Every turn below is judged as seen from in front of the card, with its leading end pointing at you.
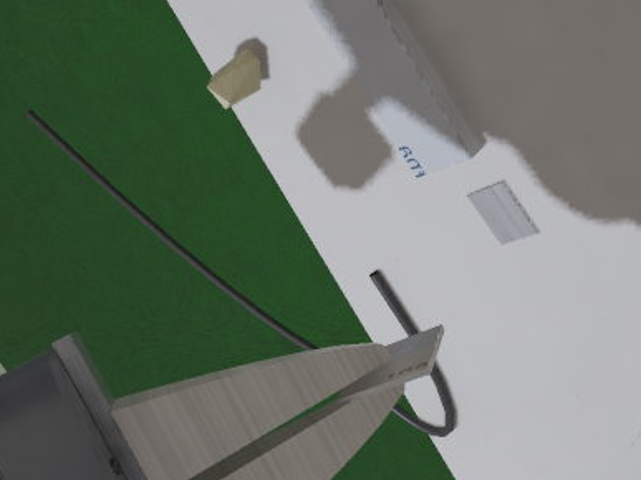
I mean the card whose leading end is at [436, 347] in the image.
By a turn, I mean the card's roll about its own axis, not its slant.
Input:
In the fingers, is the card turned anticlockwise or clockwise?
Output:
Anticlockwise
